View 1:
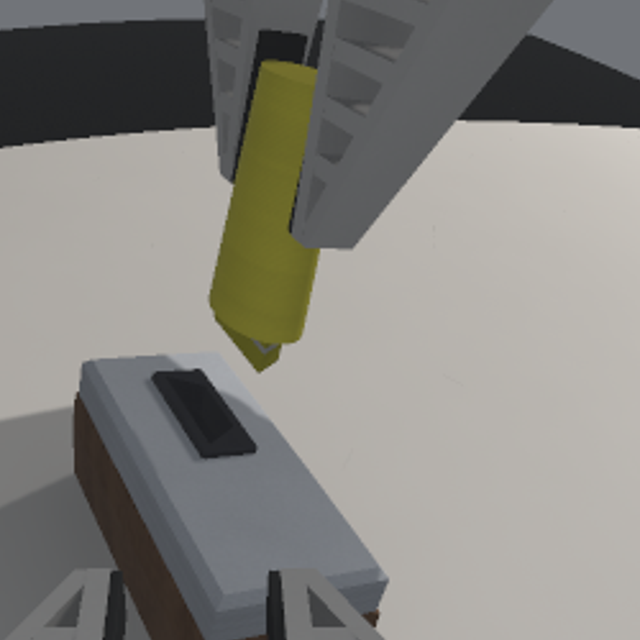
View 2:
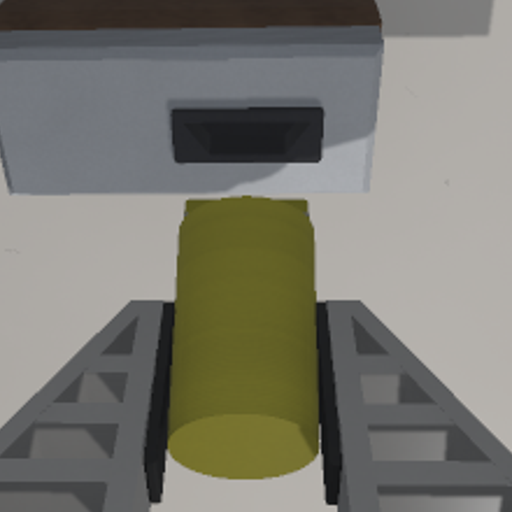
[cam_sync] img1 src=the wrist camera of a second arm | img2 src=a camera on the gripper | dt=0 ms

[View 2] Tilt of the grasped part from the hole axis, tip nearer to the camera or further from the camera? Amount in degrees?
0 deg
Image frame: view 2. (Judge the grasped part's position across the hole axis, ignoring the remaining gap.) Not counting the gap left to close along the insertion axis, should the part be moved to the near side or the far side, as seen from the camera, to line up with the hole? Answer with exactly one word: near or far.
near
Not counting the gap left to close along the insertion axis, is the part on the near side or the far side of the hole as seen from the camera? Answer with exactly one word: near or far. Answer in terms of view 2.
far
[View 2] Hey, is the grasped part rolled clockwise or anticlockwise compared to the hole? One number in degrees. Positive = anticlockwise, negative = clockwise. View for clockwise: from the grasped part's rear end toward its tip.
0
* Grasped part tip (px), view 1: [248, 344]
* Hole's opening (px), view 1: [202, 406]
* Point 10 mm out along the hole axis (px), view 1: [211, 360]
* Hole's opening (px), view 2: [247, 138]
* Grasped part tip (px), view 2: [246, 211]
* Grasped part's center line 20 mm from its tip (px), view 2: [245, 288]
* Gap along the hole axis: 12.9 mm
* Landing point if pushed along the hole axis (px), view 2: [247, 170]
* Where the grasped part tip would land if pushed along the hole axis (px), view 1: [235, 404]
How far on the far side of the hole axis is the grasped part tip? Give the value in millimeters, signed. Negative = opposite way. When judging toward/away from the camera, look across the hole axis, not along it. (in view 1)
3.2
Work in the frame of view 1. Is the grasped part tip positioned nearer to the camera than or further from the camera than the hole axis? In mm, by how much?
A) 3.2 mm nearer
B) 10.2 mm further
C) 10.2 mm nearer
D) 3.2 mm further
D
